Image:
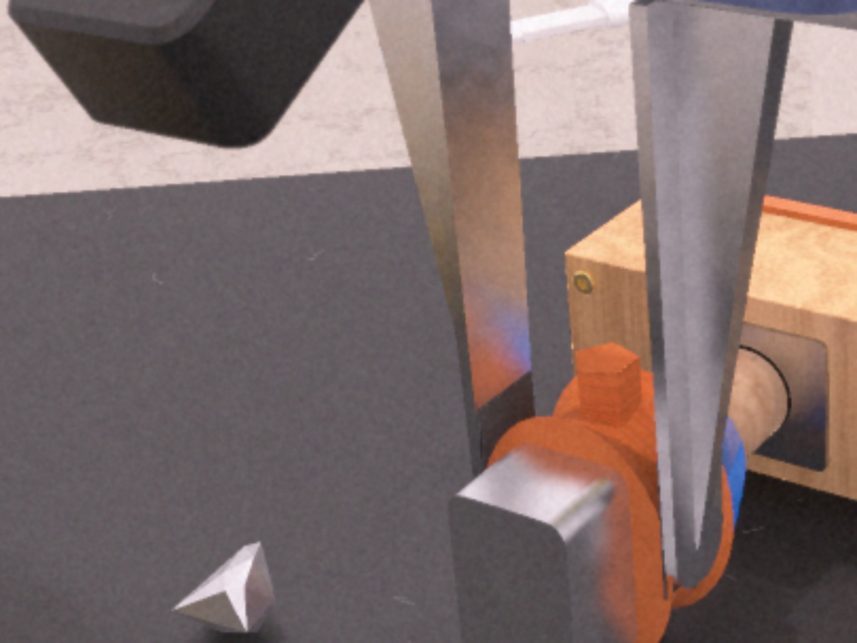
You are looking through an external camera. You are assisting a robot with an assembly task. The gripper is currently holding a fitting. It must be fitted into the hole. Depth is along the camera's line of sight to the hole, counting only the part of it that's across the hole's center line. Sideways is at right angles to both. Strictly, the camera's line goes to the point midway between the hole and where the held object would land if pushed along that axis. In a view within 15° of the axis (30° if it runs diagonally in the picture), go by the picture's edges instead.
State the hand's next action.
It's lined up and straight, so guide it straight in.
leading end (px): x=746, y=390
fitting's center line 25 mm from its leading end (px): x=685, y=445
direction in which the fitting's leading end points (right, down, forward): [0.55, -0.38, 0.74]
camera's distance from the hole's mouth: 43.0 cm
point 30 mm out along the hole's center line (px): x=673, y=456
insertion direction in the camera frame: [0.55, -0.37, 0.75]
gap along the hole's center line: 0.2 mm
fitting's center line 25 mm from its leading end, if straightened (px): x=685, y=445
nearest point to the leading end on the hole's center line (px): x=746, y=390
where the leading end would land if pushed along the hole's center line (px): x=746, y=389
